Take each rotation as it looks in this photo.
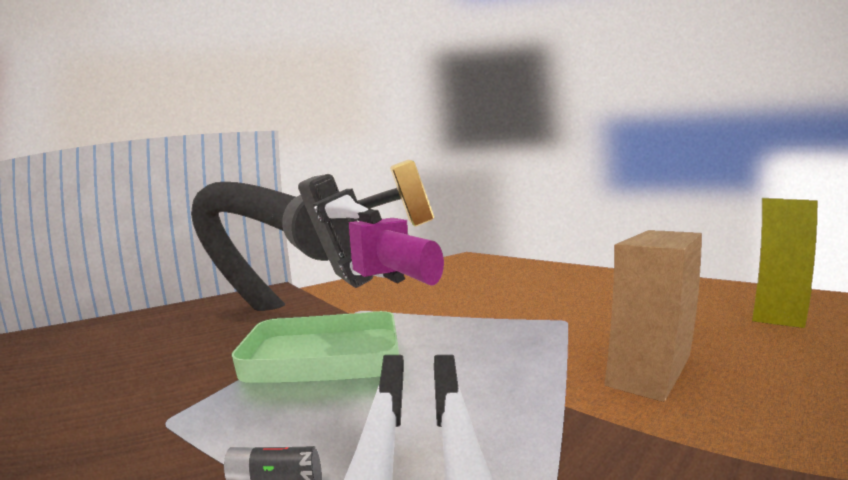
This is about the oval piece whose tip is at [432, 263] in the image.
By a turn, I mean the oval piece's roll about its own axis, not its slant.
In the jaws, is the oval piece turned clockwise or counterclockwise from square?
clockwise

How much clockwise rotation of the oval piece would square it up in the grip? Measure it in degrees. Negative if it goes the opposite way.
-19
